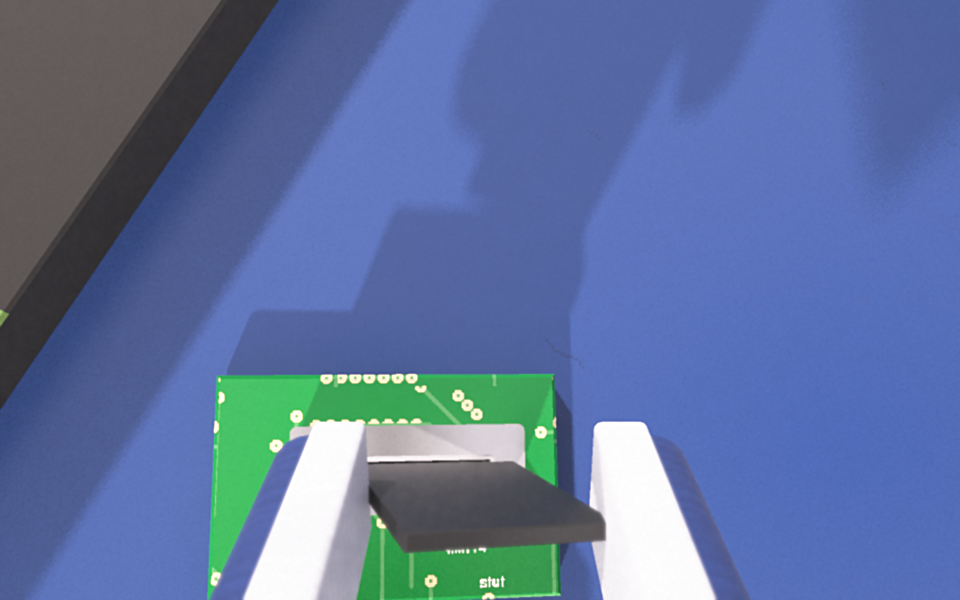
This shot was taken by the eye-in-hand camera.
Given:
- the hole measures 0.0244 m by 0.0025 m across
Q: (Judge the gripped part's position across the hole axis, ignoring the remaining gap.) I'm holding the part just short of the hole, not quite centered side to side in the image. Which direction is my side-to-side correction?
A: Leftward.
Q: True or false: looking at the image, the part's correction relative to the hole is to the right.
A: False
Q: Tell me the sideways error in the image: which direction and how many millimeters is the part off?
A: Right, 4 mm
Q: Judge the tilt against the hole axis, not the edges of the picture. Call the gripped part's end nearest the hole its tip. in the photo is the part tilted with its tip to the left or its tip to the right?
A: left
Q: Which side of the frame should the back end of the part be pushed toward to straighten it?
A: Left
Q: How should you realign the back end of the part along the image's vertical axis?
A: Tilt it up
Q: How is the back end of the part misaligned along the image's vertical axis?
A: Tilted down
